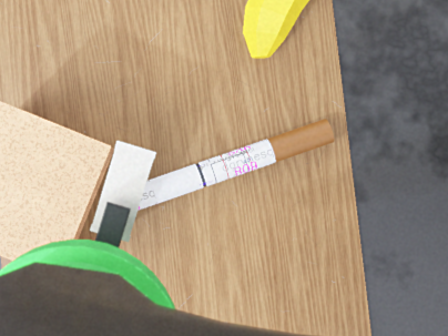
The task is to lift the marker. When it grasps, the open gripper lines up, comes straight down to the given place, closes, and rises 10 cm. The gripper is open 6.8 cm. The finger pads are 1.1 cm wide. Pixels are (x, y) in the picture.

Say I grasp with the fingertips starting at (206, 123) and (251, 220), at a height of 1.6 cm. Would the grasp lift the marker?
No.
